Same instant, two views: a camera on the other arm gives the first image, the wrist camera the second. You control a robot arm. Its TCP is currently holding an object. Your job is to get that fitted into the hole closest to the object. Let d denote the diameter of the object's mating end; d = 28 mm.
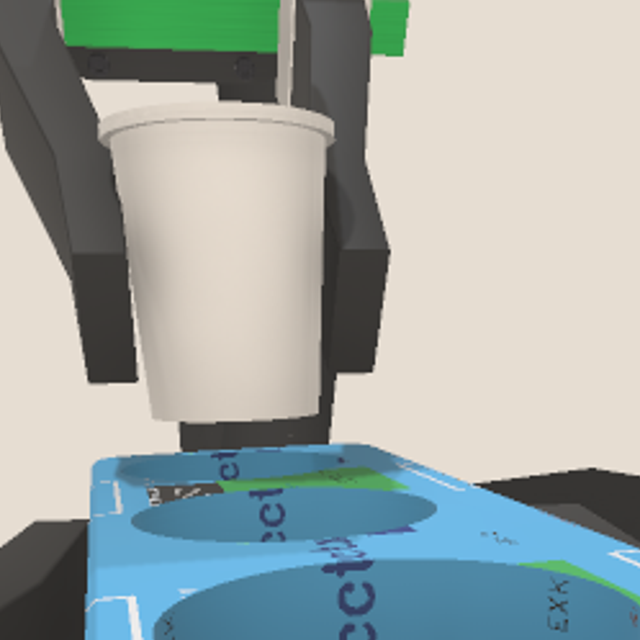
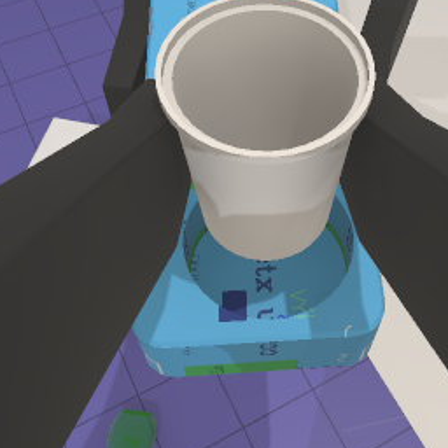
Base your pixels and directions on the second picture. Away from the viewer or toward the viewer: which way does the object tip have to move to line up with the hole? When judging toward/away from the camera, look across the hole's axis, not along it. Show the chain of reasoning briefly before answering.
The second picture: tip at (266, 202), hole at (268, 237)
The first picture: tip at (236, 414), hole at (234, 464)
Let g be the gap along the axis, d the offset away from the second picture's camera, and s the offset to the right in the second picture
s ≈ -0.7 mm
In the second picture it looks 7.6 mm out along the axis: 0.47 g + 0.88 d = 7.6
In the first picture it looks 8.2 mm out along the axis: 0.99 g - 0.12 d - 0.01 s = 8.2
Solving: g = 8.8 mm, d = 4.0 mm
=> toward
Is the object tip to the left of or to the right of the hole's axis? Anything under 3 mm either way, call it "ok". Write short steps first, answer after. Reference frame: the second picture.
Tip at (266, 202), hole at (268, 237)
Gap along the axis ≈ 8.8 mm
Pushed straight in, it lands at (266, 222)
Its miss has a component of 2.9 px to the left
Scale that way ≈ 4.38 px/mm
Offset = 2.9 / 4.38 = 0.7 mm
=> ok
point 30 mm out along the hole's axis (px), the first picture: (221, 282)
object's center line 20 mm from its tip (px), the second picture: (266, 150)
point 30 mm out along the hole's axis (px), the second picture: (269, 163)
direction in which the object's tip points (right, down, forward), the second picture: [-0.04, 0.56, 0.83]
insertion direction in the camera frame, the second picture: [-0.04, 0.56, 0.83]
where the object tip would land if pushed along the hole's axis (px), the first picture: (239, 466)
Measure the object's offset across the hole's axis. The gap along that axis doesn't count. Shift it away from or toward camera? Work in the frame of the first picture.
Away
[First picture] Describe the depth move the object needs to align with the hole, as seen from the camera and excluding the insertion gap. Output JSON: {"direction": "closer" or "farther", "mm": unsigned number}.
{"direction": "farther", "mm": 3.9}
